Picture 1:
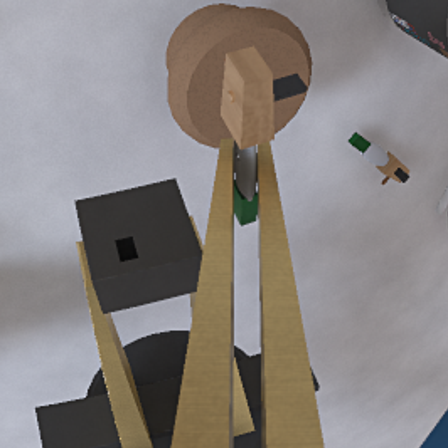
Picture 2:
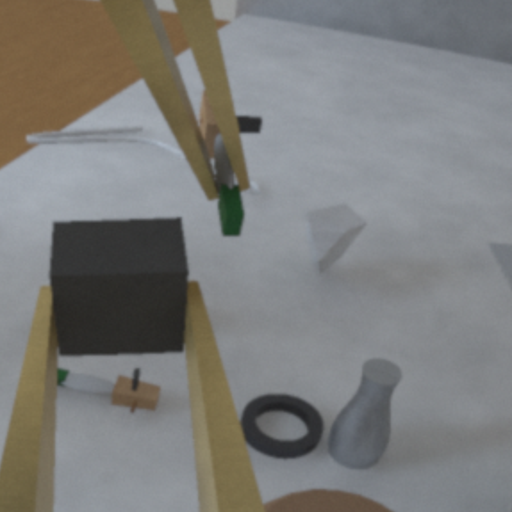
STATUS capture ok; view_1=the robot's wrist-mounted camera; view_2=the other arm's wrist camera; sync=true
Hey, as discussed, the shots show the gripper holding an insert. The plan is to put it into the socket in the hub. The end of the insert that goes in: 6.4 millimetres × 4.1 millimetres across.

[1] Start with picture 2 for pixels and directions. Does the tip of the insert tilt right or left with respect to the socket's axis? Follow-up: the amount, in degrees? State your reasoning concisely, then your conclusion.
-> Tip at [233, 227]
30 mm back along its center line: [219, 144]
If it were straight, that would be at [215, 146]
The difference has a component of 3.4 px right
At about 3.98 px/mm, that's 3.4 / 3.98 = 0.9 mm
Its tail end leans asin(0.9 / 30) = 2° that way, so its tip points left
=> Left, 2 degrees
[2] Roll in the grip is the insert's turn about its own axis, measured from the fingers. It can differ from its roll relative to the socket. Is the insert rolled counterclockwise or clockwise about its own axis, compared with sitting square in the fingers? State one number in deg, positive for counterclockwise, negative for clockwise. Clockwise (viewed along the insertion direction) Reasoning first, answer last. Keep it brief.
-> Across its tip, its midline runs from [225, 227] to [241, 227]
Square in the fingers, that would run from [225, 229] to [241, 225]
So it's rolled about 23° counterclockwise
=> 23
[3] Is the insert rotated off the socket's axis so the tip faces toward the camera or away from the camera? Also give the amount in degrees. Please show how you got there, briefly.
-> Tip at [233, 227]
30 mm back along its center line: [219, 144]
If it were straight, that would be at [215, 146]
The difference has a component of 1.6 px toward the camera
At about 3.21 px/mm, that's 1.6 / 3.21 = 0.5 mm
Its tail end leans asin(0.5 / 30) = 1° that way, so its tip points away from the camera
=> Away, 1 degree
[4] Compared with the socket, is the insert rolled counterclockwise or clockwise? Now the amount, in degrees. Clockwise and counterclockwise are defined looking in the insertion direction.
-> Counterclockwise, 5 degrees
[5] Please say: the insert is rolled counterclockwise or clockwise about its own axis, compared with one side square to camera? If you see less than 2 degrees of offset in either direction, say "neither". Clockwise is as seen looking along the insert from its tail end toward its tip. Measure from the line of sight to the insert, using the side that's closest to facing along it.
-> Counterclockwise
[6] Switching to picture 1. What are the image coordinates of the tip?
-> [243, 215]
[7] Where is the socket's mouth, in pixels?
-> [126, 249]
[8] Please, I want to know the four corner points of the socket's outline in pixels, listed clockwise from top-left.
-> [114, 240], [132, 236], [138, 258], [120, 262]
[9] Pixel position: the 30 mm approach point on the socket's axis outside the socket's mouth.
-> [107, 167]
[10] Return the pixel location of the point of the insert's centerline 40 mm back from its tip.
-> [247, 96]
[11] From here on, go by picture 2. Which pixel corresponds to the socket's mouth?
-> [101, 243]
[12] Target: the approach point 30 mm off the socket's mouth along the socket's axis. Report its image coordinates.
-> [100, 159]
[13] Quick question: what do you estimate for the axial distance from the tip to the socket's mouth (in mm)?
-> 2.7 mm
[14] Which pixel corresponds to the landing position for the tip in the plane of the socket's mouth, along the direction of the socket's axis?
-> [235, 235]
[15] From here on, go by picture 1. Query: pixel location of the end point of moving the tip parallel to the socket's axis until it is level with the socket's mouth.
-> [243, 221]
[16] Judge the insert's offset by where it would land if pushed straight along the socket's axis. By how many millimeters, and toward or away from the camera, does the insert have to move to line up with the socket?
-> 4.3 mm toward the camera.
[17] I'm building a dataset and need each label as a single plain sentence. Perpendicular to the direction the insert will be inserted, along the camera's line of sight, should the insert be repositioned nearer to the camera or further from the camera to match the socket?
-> It should be repositioned nearer to the camera.
